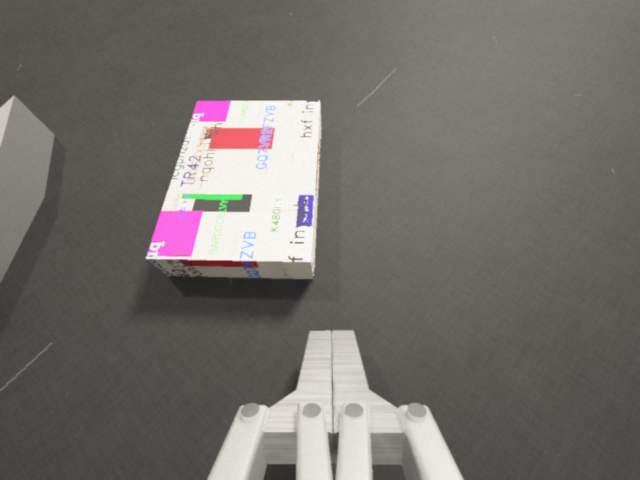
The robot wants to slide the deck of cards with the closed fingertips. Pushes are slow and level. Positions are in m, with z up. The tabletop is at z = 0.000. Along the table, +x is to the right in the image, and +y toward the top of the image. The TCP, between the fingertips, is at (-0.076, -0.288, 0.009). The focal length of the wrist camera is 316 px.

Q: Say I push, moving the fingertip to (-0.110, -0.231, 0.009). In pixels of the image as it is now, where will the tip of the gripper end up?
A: (257, 215)

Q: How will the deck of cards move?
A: It slides along with almost no turn.
